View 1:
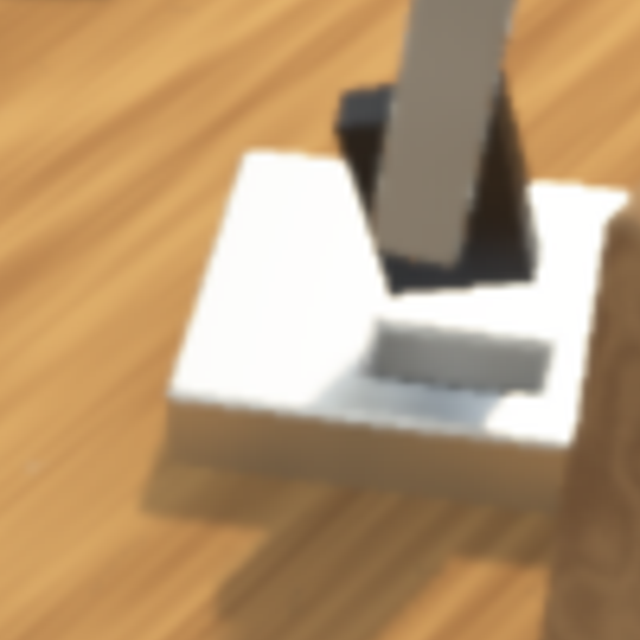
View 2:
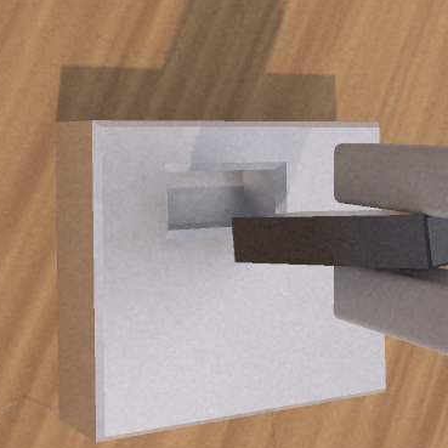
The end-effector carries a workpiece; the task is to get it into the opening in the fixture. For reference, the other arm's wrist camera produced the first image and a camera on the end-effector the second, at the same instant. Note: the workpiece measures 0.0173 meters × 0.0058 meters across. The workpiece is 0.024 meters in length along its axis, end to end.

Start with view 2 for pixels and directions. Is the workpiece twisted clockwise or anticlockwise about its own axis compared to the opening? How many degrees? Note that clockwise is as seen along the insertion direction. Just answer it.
0°
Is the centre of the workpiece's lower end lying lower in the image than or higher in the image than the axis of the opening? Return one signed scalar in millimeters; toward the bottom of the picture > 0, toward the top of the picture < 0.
+4.4
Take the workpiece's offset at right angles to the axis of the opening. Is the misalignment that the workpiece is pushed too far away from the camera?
Yes
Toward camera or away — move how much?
0.9 mm toward the camera.
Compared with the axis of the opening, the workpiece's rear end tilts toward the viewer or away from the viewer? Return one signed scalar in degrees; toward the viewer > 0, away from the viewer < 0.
-15
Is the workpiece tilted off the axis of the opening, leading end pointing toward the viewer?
yes
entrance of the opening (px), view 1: (458, 356)
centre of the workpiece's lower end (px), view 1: (466, 276)
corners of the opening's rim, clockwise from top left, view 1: (378, 321), (550, 342), (540, 393), (366, 370)
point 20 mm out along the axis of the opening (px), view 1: (471, 209)
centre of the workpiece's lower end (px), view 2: (268, 235)
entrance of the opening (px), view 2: (228, 199)
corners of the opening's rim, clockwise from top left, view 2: (172, 172), (280, 169), (281, 224), (173, 231)
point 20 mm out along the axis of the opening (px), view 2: (340, 209)
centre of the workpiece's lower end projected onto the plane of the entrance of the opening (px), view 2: (231, 230)
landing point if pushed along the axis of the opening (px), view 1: (461, 329)
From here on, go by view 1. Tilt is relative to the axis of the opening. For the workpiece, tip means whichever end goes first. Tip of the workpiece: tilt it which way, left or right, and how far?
16° to the left
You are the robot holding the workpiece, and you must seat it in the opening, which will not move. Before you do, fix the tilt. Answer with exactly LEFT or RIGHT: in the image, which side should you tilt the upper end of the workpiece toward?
RIGHT
